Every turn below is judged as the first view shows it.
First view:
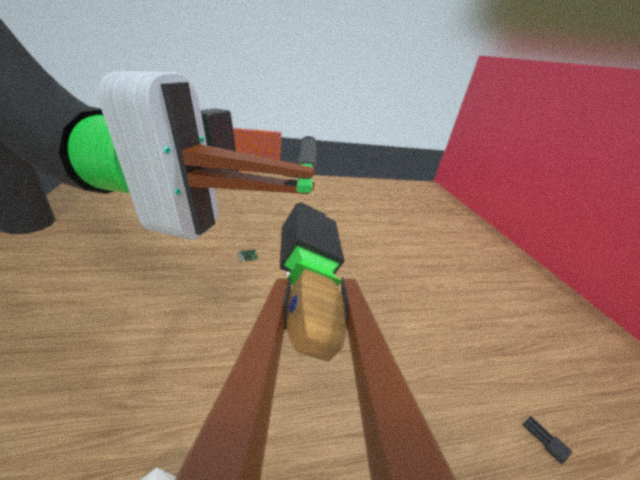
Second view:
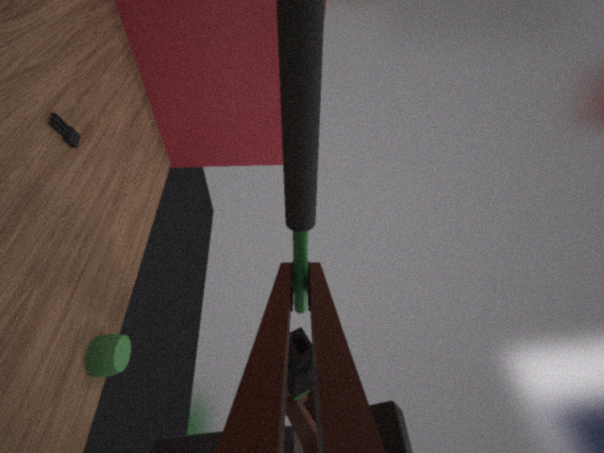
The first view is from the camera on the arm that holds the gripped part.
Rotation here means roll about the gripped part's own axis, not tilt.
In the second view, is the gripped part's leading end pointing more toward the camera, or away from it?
Toward
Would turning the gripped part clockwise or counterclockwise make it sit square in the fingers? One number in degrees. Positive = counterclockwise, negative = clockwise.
30
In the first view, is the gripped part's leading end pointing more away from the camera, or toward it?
Away
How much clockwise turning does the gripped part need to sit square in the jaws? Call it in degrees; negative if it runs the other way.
-30
